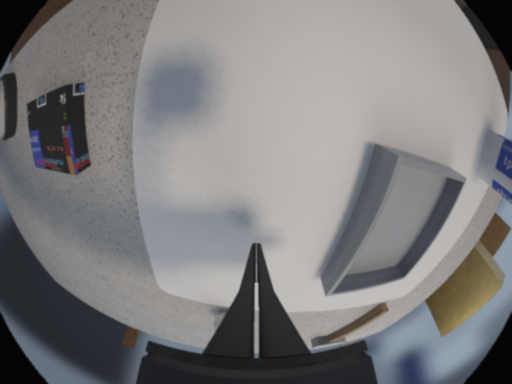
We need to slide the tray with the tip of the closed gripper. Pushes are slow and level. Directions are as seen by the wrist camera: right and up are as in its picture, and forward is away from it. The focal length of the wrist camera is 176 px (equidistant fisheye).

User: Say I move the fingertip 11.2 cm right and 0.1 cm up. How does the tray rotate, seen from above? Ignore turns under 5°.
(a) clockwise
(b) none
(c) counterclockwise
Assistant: b
